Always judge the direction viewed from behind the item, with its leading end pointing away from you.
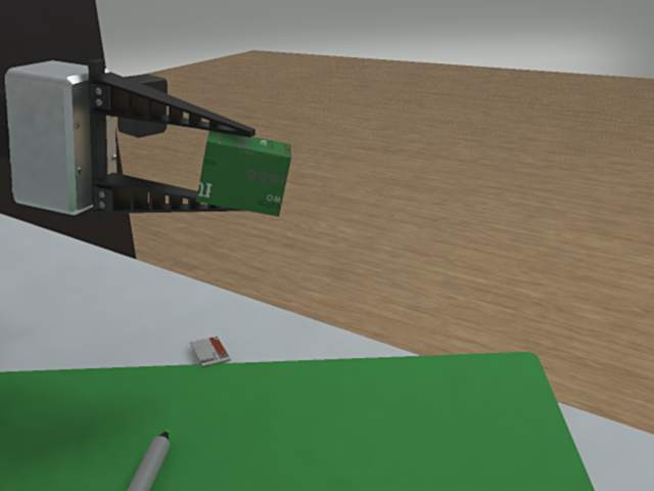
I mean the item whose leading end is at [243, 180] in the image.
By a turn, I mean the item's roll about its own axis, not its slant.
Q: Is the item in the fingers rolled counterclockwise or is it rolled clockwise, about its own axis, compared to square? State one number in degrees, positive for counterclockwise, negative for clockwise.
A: 8
